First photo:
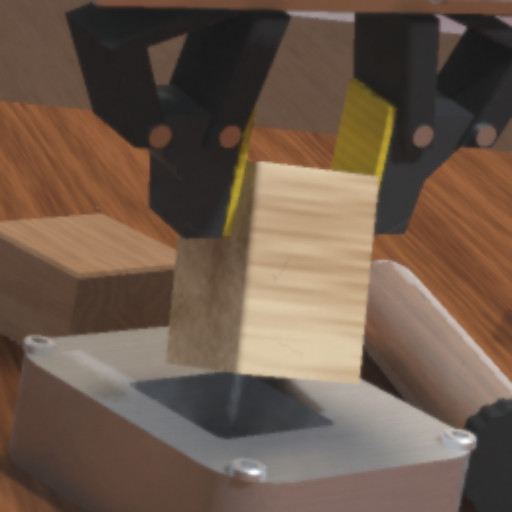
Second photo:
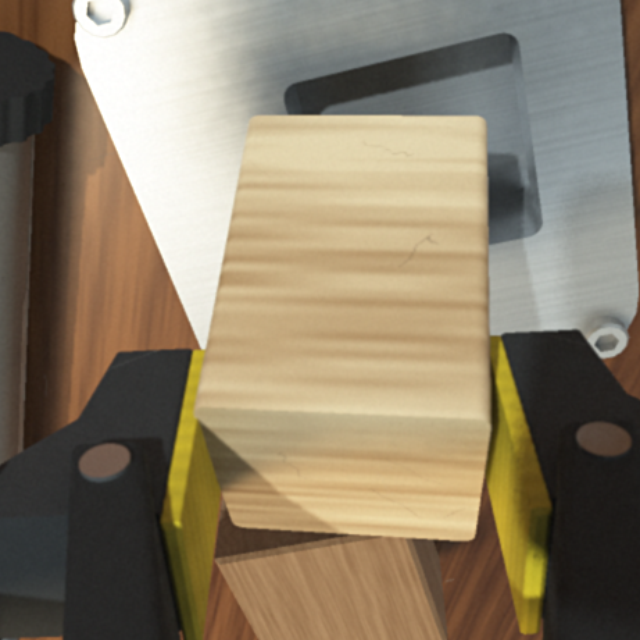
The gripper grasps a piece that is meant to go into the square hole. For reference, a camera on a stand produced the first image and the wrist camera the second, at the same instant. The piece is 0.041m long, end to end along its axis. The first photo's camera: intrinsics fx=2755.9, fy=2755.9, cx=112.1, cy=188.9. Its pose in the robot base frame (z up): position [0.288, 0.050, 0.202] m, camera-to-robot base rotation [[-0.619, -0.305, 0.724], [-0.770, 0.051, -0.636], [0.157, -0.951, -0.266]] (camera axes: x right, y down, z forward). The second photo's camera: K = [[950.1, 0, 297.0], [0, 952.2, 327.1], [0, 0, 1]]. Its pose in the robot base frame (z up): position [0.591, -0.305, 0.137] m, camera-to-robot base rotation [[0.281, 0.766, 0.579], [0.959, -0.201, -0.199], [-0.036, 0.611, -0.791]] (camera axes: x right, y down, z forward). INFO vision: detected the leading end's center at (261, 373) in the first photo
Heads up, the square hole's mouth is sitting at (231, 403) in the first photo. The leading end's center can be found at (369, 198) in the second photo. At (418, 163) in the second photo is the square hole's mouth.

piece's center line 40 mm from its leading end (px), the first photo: (281, 171)
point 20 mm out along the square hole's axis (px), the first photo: (248, 307)
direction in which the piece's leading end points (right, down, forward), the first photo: [-0.10, 0.99, -0.04]
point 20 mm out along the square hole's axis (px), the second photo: (429, 244)
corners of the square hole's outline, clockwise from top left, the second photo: (279, 86), (517, 28), (544, 233), (335, 276)
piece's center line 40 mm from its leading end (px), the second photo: (346, 474)
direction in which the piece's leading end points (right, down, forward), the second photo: [0.10, -0.82, 0.57]
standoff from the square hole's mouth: 6 mm
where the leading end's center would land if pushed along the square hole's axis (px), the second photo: (368, 177)
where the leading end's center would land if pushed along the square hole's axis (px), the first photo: (256, 399)
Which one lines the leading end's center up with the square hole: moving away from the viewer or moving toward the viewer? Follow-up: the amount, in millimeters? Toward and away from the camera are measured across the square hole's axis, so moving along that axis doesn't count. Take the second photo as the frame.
toward, 1 mm
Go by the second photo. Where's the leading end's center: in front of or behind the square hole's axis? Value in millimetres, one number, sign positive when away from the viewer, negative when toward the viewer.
1
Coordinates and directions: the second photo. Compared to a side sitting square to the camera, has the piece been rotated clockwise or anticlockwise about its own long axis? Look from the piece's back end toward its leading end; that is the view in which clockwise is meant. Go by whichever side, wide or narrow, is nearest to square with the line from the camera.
anticlockwise
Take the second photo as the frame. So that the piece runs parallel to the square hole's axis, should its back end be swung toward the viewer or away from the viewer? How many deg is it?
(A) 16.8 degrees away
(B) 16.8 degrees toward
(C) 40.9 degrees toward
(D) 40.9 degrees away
B
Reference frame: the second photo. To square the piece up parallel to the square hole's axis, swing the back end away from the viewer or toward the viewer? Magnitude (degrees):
toward, 16.8 degrees
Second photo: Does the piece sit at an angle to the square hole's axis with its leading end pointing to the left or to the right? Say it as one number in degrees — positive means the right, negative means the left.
6.4
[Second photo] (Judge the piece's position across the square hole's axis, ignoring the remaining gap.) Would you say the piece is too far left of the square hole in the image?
Yes
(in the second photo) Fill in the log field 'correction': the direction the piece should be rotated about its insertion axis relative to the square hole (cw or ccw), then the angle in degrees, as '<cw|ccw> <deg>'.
ccw 11.1
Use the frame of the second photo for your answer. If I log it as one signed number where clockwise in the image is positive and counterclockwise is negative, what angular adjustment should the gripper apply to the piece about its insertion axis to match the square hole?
-11.1°
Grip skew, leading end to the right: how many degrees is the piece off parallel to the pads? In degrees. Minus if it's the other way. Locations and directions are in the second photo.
6.6
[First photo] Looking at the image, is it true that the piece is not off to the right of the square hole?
No
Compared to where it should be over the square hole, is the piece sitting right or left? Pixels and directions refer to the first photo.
right
